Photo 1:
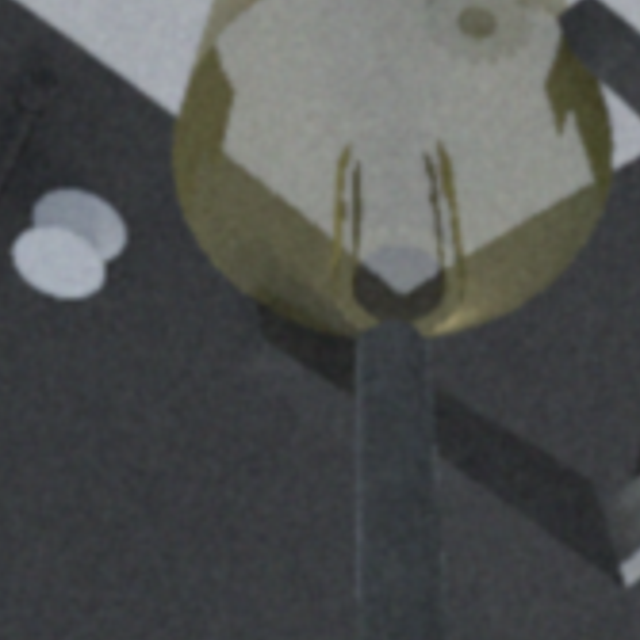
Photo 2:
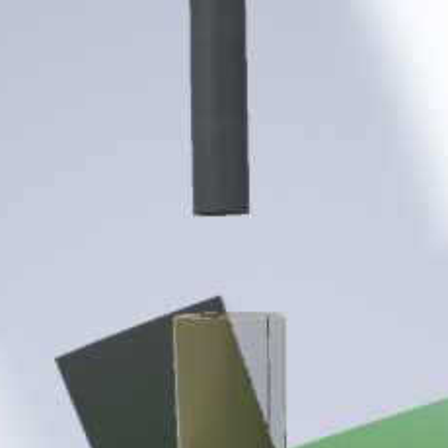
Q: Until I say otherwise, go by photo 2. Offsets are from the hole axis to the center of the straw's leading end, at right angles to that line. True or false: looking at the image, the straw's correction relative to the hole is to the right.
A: True
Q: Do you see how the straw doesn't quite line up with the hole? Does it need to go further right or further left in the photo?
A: It needs to go further right.
